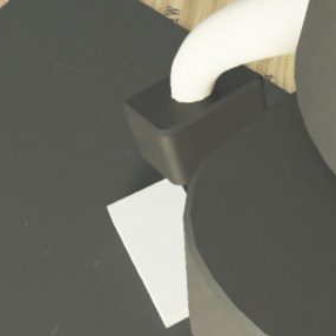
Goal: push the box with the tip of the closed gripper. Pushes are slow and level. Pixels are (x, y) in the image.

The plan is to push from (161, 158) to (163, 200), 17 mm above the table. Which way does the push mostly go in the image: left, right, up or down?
down

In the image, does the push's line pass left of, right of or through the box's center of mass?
Through it

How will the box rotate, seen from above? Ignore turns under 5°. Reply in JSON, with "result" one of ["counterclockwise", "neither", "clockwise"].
{"result": "neither"}
